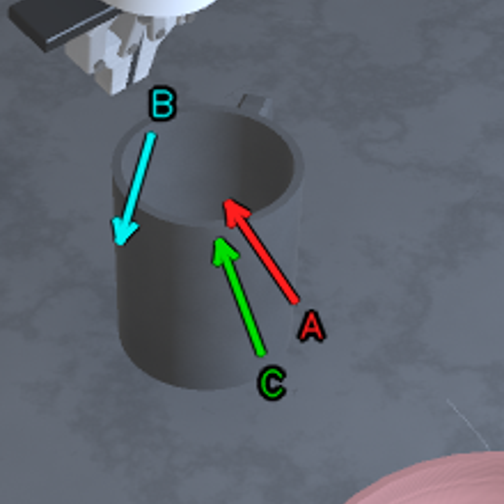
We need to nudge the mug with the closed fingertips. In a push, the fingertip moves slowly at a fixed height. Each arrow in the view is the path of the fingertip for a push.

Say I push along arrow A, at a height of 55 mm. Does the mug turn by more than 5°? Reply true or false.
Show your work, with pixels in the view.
The push goes from (294, 300) to (228, 204).
In the view, it goes mostly up.
The center of mass is at (211, 249). Projected to the push's height, it's at (212, 213).
The push's line passes right of the center of mass.
Pushing up, right of the center of mass, turns it counterclockwise.
Answer: true
